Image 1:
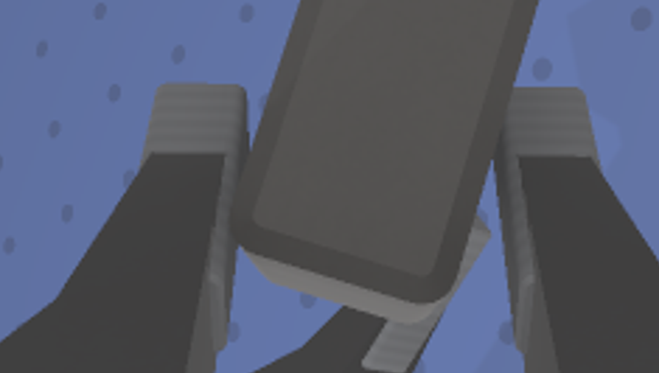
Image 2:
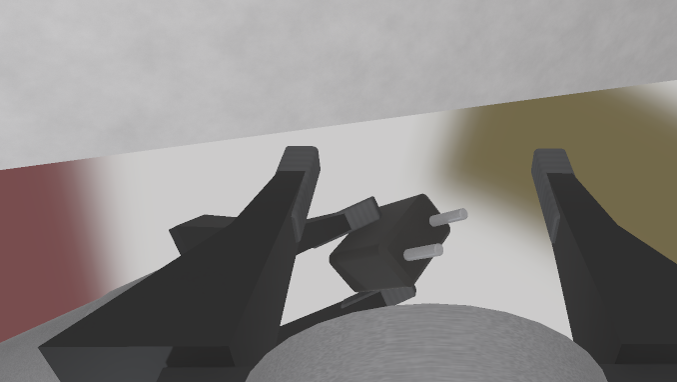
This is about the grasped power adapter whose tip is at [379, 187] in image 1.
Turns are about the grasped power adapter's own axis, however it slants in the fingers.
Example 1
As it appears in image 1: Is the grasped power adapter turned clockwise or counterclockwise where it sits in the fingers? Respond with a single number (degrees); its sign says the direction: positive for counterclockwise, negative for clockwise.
-17
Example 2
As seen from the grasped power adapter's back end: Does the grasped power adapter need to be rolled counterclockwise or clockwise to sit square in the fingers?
counterclockwise
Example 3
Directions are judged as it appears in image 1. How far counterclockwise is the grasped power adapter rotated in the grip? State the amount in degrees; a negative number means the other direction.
-17
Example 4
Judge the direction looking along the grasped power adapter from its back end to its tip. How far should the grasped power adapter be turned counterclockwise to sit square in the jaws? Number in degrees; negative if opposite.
17
